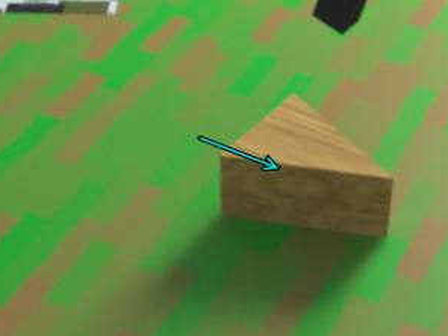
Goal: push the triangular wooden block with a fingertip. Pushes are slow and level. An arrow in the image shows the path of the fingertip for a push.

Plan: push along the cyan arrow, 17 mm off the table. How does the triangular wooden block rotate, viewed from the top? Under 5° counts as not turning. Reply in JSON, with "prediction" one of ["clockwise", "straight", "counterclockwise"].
{"prediction": "straight"}
